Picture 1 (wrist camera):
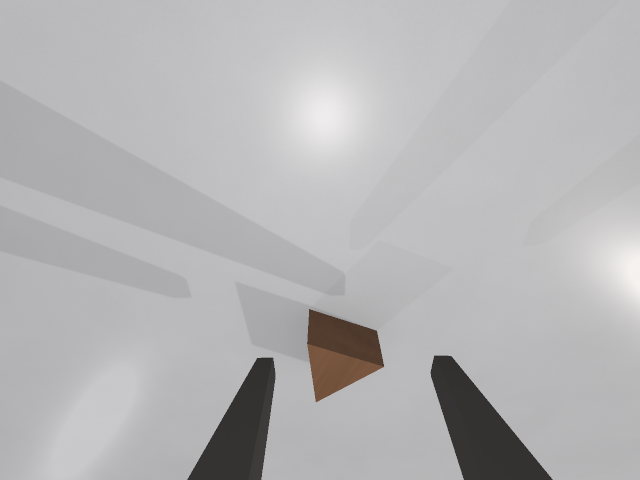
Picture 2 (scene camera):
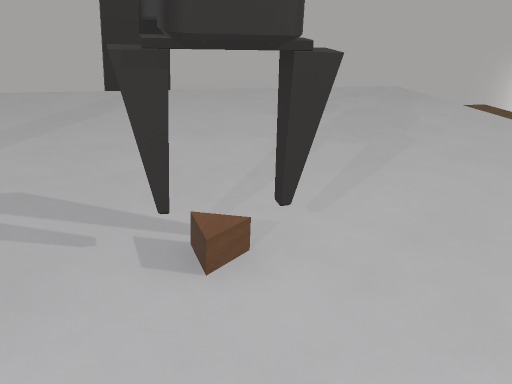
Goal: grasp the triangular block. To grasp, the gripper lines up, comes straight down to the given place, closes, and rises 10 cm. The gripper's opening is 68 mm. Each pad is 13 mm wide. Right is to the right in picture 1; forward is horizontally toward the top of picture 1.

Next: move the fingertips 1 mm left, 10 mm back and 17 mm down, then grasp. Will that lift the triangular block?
Yes.

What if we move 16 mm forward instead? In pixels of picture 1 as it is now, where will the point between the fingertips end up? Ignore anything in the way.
(354, 338)

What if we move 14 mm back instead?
(351, 385)

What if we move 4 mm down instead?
(352, 357)

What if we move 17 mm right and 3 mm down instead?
(390, 360)
